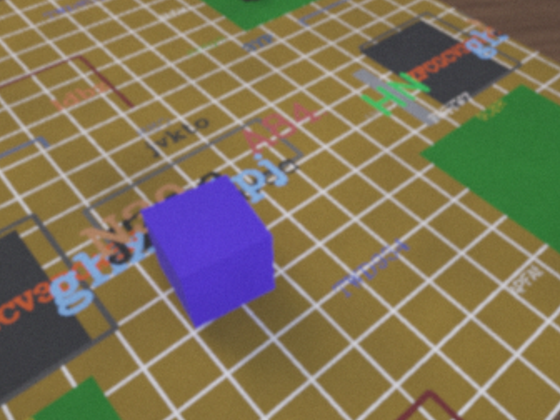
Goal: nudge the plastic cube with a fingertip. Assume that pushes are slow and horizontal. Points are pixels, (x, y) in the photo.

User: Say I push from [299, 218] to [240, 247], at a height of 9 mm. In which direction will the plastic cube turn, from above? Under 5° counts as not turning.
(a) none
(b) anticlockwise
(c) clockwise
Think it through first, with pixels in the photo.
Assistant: In the photo, it goes mostly left.
The center of mass is at [211, 251]. Projected to the push's height, it's at [213, 262].
The push's line passes through the center of mass.
Pushing left, through the center of mass, slides it with almost no turn.
Answer: a
